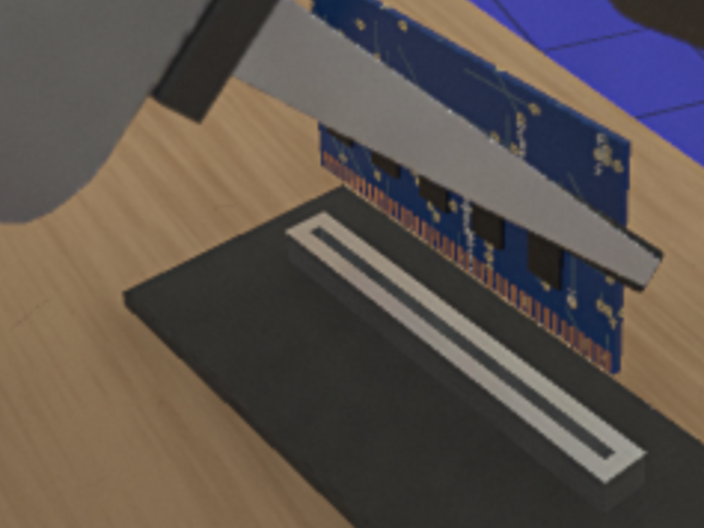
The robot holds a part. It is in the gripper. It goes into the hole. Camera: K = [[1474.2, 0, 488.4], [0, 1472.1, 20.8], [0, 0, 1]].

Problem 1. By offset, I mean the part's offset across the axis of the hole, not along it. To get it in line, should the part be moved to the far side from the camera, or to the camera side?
To the camera side, 1 mm.
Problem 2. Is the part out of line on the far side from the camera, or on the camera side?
On the far side from the camera, 1 mm.
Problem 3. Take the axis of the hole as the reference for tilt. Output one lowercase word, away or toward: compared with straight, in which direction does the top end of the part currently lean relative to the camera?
away
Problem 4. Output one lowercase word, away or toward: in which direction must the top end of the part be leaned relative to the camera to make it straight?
toward
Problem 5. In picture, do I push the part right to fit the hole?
No
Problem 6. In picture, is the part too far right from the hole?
Yes
